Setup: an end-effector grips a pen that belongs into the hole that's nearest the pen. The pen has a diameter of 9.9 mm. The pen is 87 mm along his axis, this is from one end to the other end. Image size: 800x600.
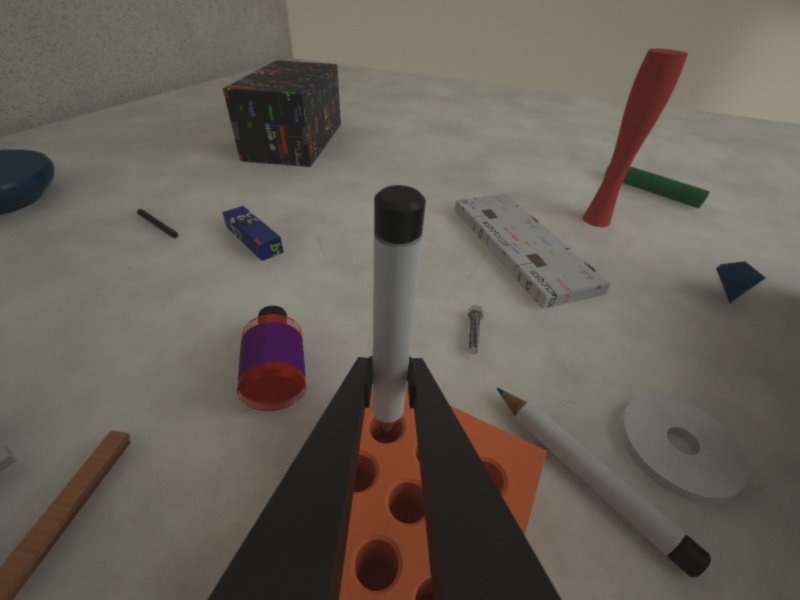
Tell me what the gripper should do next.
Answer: Shift the pen 5.6 mm away from the viewer. Then slide it straight in.

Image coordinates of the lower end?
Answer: (386, 432)

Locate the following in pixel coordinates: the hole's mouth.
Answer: (386, 425)

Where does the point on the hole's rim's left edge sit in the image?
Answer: (369, 425)

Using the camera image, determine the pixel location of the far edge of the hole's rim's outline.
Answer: (386, 411)

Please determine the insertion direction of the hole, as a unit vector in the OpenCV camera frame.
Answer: [-0.04, 0.75, 0.66]

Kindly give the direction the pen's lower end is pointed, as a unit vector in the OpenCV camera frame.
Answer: [-0.05, 0.75, 0.66]

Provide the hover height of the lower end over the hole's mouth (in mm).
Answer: 5.6 mm

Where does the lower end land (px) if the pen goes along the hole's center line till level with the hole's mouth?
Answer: (386, 440)

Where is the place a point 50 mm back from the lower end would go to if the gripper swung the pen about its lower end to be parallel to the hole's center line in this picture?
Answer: (389, 329)

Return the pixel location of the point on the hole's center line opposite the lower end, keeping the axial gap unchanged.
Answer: (386, 417)
